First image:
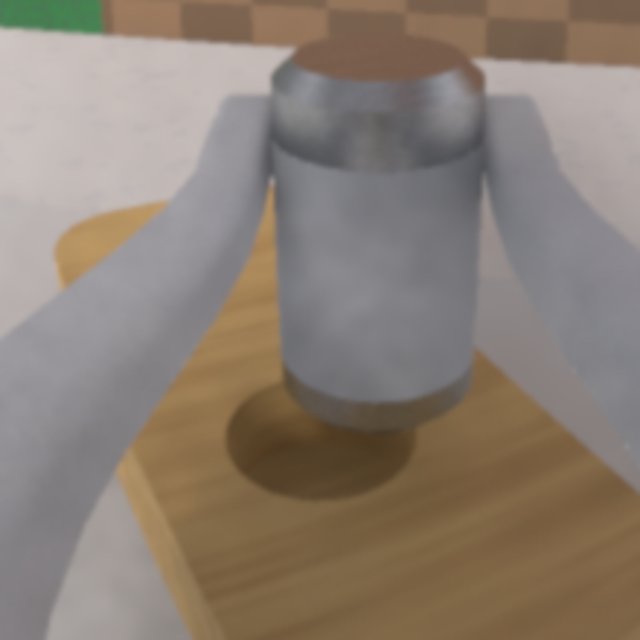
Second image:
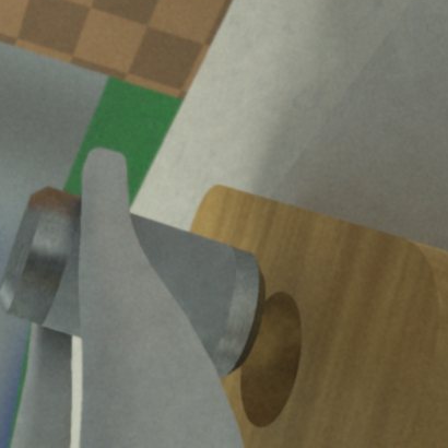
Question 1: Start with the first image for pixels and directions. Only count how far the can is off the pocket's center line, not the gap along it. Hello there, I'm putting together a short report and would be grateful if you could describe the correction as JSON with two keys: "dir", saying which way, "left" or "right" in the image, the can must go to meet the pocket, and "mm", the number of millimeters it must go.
{"dir": "left", "mm": 6.3}

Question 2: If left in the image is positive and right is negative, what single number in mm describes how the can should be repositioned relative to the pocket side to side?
+6.3 mm

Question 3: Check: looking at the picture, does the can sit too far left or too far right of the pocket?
Too far right

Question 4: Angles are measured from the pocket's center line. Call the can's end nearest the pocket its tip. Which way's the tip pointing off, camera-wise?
Toward the camera.

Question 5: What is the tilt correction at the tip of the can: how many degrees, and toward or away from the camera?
3.3° away from the camera
